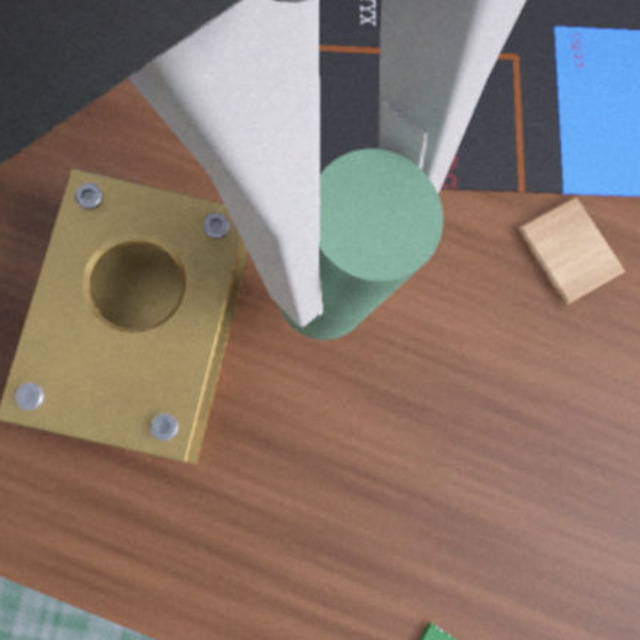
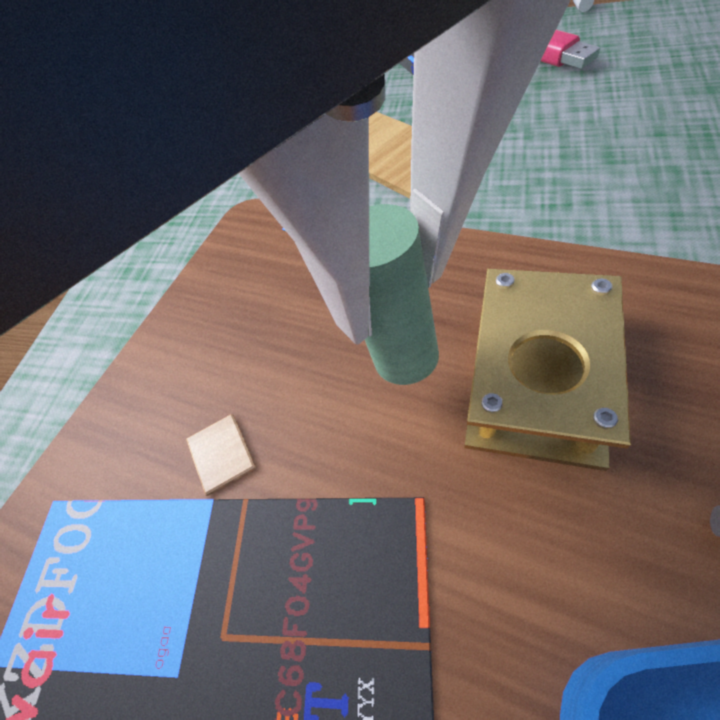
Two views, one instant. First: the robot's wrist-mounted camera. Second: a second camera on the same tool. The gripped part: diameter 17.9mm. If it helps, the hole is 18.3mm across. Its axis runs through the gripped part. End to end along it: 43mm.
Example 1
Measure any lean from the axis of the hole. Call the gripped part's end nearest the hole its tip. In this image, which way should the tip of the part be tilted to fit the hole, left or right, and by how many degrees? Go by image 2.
Left, 5 degrees
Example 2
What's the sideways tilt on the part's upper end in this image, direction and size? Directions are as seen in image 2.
Left, 5°
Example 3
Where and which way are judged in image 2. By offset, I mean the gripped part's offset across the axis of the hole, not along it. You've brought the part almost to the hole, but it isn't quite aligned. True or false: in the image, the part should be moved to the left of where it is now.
False
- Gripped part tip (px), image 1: x=322, y=295
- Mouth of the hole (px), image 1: x=134, y=282
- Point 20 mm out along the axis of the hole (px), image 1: x=110, y=247
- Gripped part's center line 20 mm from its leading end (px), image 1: x=342, y=265
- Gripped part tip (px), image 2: x=406, y=357
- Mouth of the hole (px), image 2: x=548, y=360
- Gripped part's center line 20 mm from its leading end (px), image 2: x=393, y=309
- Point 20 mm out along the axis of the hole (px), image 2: x=565, y=313
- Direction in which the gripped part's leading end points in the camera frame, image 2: [0.24, 0.53, 0.81]
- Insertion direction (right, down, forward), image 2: [0.17, 0.51, 0.84]
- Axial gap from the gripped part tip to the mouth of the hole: 2.6 mm
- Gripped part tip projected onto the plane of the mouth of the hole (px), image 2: x=406, y=362
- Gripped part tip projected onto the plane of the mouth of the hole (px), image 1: x=321, y=298
